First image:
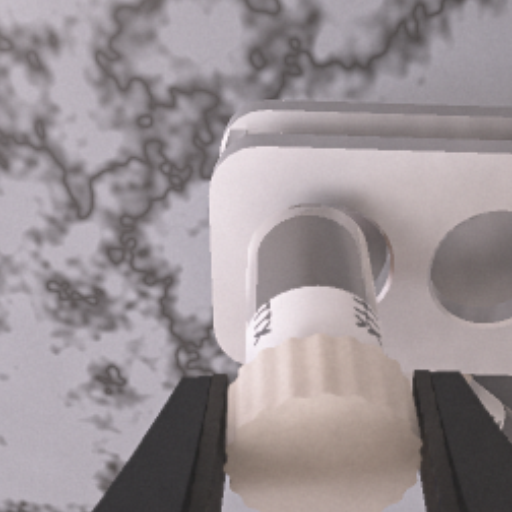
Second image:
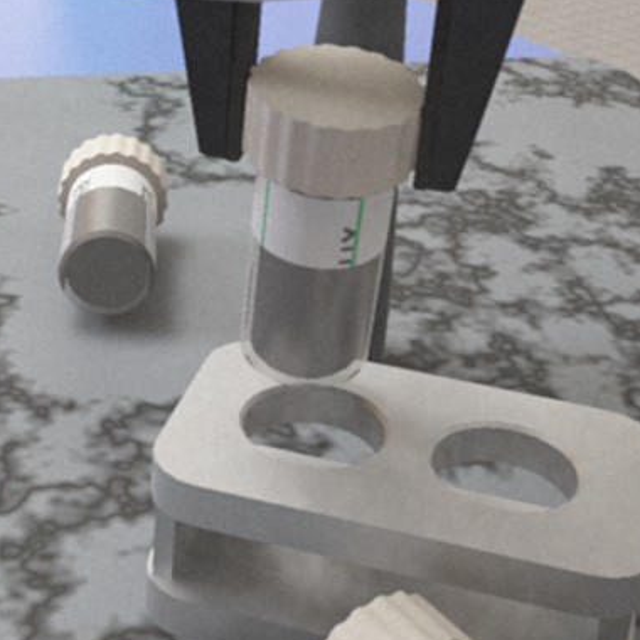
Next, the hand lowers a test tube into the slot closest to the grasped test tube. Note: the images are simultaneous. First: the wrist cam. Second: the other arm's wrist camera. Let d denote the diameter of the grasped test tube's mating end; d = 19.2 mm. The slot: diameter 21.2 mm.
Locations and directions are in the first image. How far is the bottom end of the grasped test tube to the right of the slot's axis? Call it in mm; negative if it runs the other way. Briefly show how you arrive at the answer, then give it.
Tip at [307, 253], slot at [329, 267]
Gap along the axis ≈ 8.1 mm
Pushed straight in, it lands at [307, 233]
Its miss has a component of 20.9 px left
Scale that way ≈ 5.85 px/mm
Offset = 20.9 / 5.85 = 3.6 mm
So: -3.6

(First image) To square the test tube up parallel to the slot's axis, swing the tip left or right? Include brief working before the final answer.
Tip at [307, 253]
30 mm back along its center line: [317, 379]
If it were straight, that would be at [307, 353]
The difference has a component of 9.2 px right
At about 7.57 px/mm, that's 9.2 / 7.57 = 1.2 mm
Its rear end leans asin(1.2 / 30) = 2° that way, so its tip points left
So: right

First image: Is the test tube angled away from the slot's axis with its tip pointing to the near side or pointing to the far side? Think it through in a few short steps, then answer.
If it were straight, the test tube would be seen about 25° from end-on
It's seen about 34° from end-on
Its rear end leans 34 - 25 = 9° to the far side, so its tip points to the near side
So: near side

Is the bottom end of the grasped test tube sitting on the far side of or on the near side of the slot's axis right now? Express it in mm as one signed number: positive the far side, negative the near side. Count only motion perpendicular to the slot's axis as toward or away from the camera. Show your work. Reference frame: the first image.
The first image: tip at [307, 253], slot at [329, 267]
The second image: tip at [303, 351], slot at [314, 423]
Let g be the gap along the axis, d the offset away from the first image's camera, and s the offset to the right in the first image
s ≈ -3.6 mm
In the first image it looks -2.3 mm out along the axis: 0.44 g + 0.9 d + 0.03 s = -2.3
In the second image it looks 10.5 mm out along the axis: 0.84 g - 0.54 d - 0.06 s = 10.5
Solving: g = 8.1 mm, d = -6.4 mm
So: -6.4
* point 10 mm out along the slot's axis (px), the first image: [330, 294]
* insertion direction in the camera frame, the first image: [0.01, -0.58, 0.82]
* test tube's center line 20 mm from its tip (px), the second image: [317, 242]
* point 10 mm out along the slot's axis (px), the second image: [321, 365]
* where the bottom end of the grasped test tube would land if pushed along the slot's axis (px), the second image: [298, 397]
